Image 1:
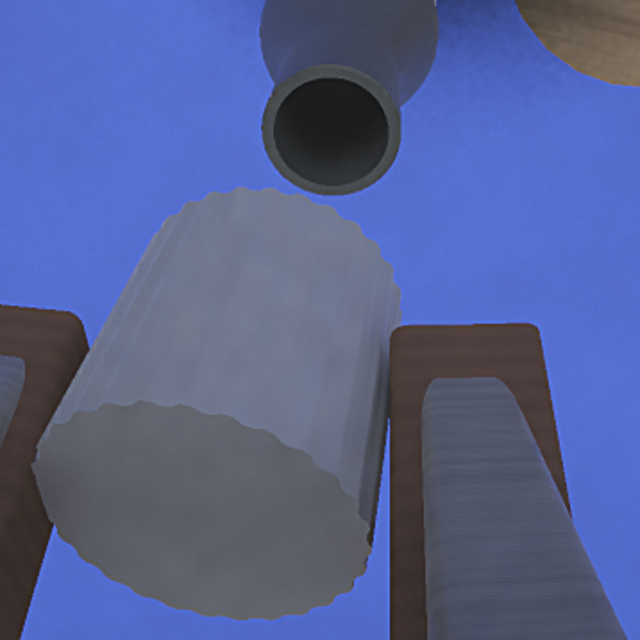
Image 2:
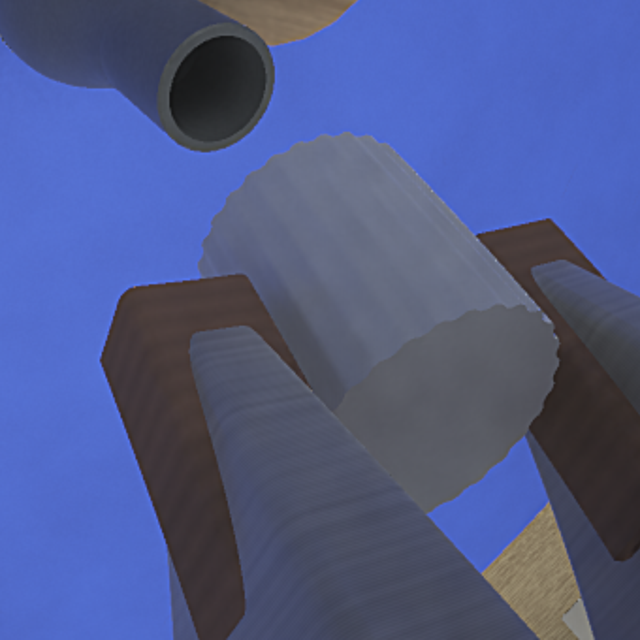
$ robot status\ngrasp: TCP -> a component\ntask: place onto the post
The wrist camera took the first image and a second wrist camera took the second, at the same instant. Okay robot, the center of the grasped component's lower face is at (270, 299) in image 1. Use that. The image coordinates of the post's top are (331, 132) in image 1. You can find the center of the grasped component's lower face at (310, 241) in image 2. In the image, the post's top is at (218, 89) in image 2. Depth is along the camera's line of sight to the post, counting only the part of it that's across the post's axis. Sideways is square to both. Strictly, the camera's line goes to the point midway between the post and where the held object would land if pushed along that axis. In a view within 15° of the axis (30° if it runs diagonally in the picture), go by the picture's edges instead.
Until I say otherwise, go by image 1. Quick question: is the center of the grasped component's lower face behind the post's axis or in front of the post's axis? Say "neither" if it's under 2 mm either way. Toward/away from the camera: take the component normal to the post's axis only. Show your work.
Image 1: leading end at (270, 299), post at (331, 132)
Image 2: leading end at (310, 241), post at (218, 89)
Let g be the gap along the axis, d the offset away from image 1's camera, and s the offset to the right in image 1
s ≈ -2.4 mm
In image 1 it looks 15.0 mm out along the axis: 0.34 g + 0.94 d + 0.03 s = 15.0
In image 2 it looks 15.5 mm out along the axis: 0.55 g + 0.29 d + 0.78 s = 15.5
Solving: g = 28.6 mm, d = 5.7 mm
Answer: Behind
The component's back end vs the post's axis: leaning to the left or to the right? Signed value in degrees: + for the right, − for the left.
-3
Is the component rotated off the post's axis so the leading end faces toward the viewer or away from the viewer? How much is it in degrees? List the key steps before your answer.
If it were straight, the component would be seen about 31° from end-on
It's seen about 39° from end-on
Its back end leans 39 - 31 = 8° away from the viewer, so its leading end points toward the viewer
Answer: Toward, 8°
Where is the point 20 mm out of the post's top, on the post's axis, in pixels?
(317, 205)
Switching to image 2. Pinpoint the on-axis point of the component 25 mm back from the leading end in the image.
(433, 426)
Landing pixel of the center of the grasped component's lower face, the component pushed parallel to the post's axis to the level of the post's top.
(186, 132)
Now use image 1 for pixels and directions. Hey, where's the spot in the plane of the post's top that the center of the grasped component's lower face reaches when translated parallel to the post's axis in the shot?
(300, 174)
